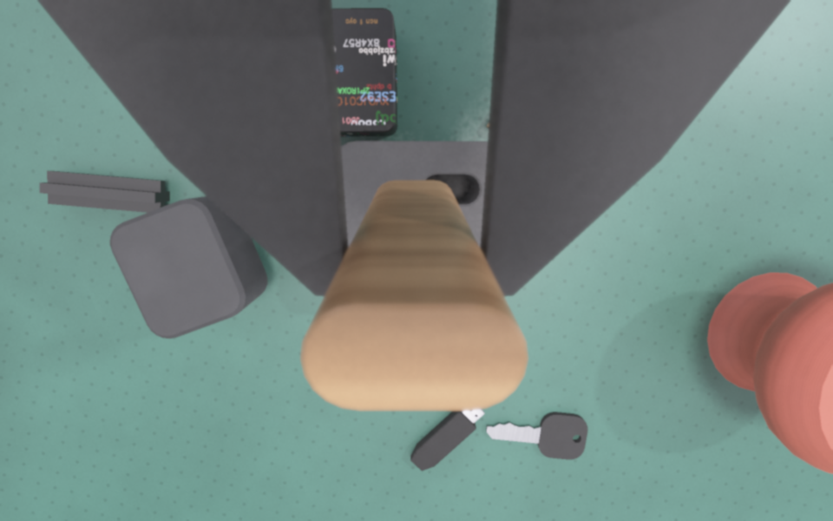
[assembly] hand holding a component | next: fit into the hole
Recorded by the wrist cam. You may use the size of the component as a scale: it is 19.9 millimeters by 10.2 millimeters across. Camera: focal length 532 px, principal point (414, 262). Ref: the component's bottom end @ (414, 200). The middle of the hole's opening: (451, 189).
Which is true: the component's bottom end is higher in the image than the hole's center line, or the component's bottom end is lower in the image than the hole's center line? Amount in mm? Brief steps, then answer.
Tip at (414, 200), hole at (451, 189)
Gap along the axis ≈ 55.8 mm
Pushed straight in, it lands at (414, 190)
Its miss has a component of 1.3 px down in the image
Scale that way ≈ 2.85 px/mm
Offset = 1.3 / 2.85 = 0.5 mm
=> Lower, 0.5 mm
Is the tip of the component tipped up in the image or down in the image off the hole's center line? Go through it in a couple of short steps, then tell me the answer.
Tip at (414, 200)
50 mm back along its center line: (414, 248)
If it were straight, that would be at (413, 219)
The difference has a component of 28.7 px down in the image
At about 6.23 px/mm, that's 28.7 / 6.23 = 4.6 mm
Its tail end leans asin(4.6 / 50) = 5° that way, so its tip points up in the image
=> Up
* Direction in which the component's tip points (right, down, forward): [0.00, -0.27, 0.96]
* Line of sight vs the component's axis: 9 deg
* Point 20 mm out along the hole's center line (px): (455, 192)
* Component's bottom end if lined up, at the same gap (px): (465, 198)
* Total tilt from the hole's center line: 5 deg
